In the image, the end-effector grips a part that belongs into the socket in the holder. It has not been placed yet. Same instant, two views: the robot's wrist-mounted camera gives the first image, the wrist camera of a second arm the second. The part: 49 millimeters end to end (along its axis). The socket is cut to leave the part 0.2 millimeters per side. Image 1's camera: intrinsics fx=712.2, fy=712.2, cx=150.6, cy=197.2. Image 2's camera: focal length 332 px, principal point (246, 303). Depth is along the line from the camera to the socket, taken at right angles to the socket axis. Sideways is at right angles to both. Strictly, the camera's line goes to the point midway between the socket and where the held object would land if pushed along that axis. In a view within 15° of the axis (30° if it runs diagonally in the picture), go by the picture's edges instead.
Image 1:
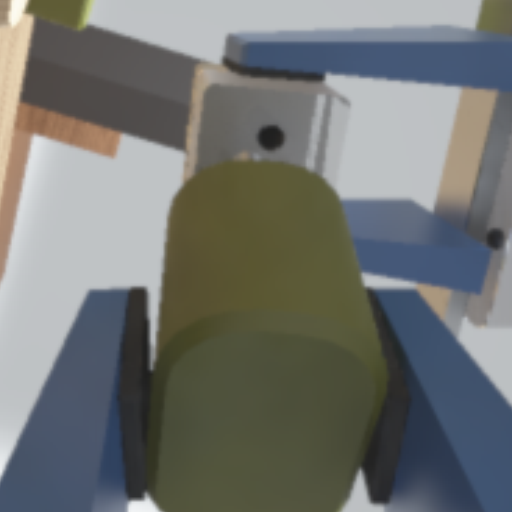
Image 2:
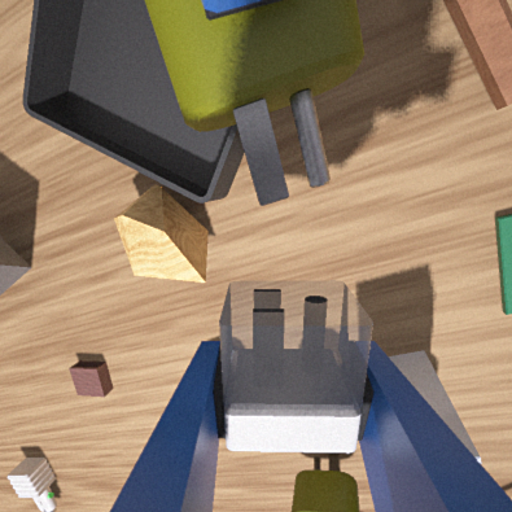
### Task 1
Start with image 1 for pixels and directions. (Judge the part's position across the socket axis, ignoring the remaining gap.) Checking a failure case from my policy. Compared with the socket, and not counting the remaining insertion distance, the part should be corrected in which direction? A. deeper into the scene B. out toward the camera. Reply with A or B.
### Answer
A
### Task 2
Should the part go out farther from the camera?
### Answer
Yes
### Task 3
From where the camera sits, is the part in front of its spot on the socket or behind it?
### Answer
in front
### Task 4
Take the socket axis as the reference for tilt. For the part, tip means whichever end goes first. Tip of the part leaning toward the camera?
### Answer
Yes
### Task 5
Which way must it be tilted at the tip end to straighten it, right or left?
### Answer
left
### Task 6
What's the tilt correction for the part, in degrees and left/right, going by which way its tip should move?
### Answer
10° left
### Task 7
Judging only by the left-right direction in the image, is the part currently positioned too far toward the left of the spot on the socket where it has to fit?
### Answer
Yes
